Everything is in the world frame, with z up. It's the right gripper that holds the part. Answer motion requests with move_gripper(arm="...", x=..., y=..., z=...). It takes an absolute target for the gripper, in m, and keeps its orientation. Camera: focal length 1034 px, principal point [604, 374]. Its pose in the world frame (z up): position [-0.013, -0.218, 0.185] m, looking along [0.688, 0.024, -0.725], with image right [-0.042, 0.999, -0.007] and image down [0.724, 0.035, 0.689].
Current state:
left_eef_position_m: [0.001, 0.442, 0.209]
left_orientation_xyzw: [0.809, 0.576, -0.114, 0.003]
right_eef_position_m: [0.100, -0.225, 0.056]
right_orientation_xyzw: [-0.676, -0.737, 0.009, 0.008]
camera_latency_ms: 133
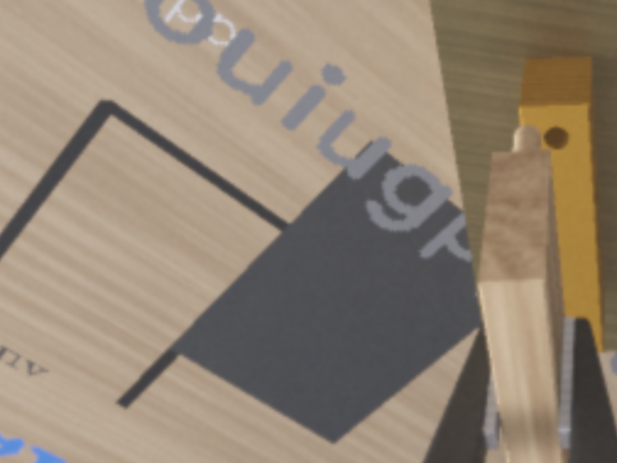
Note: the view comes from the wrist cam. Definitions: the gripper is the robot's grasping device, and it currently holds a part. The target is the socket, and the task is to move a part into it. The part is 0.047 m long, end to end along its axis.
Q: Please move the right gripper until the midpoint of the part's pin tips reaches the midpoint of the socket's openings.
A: move_gripper(arm="right", x=0.106, y=-0.220, z=0.047)
